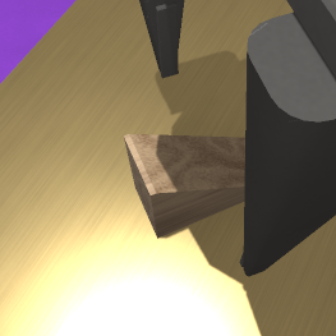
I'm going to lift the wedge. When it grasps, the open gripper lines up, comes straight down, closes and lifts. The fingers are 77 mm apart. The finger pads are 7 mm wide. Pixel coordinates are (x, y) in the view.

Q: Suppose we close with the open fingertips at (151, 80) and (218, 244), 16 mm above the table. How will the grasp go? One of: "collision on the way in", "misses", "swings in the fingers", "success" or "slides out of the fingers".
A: success
